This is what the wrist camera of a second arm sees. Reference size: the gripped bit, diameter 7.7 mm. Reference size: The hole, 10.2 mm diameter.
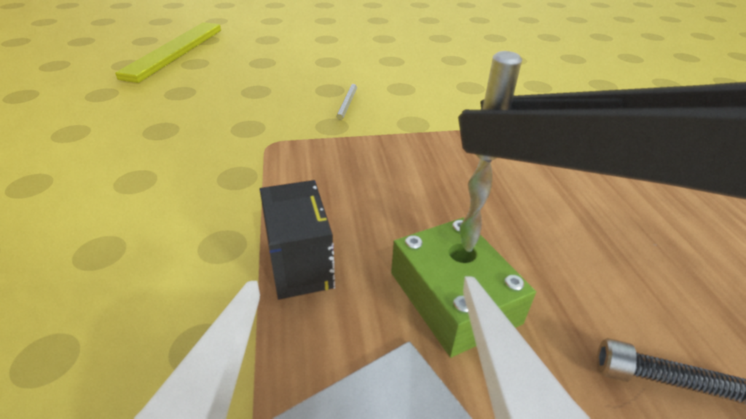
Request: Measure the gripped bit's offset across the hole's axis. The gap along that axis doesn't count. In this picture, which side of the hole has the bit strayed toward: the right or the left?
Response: It has strayed toward the right.
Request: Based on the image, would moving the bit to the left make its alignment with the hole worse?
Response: No
